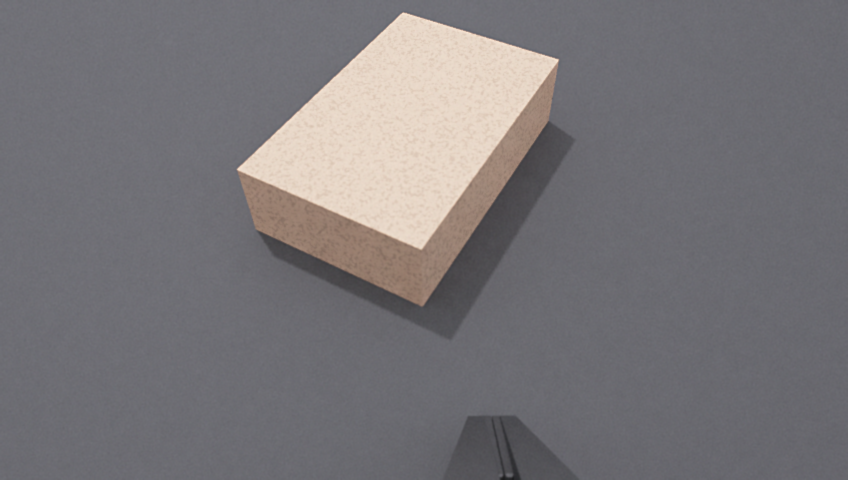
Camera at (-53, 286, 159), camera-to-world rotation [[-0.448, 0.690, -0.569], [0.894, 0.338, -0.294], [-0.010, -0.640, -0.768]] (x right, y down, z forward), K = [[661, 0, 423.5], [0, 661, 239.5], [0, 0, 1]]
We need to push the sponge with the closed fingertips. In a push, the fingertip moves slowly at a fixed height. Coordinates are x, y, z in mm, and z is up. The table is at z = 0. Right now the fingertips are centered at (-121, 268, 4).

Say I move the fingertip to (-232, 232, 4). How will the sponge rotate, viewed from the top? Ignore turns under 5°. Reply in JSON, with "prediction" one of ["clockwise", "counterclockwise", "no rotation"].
{"prediction": "counterclockwise"}
